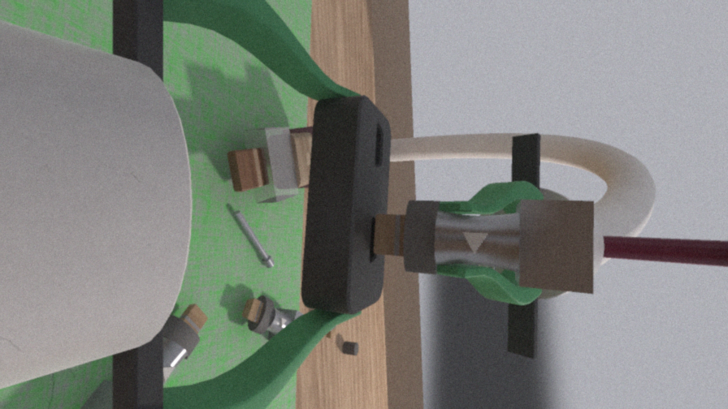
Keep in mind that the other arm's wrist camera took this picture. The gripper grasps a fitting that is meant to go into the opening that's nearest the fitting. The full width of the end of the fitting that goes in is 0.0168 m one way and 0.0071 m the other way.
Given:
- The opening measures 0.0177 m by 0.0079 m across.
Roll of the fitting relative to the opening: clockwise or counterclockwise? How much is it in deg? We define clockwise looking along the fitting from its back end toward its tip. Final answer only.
0°

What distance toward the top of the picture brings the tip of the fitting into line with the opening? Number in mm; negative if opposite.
-2.7

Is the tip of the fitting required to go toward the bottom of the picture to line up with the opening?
Yes
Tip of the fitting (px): (377, 233)
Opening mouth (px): (374, 239)
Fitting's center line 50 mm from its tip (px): (504, 241)
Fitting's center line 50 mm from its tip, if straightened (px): (504, 241)
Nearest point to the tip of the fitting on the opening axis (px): (376, 240)
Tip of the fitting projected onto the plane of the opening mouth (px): (374, 233)
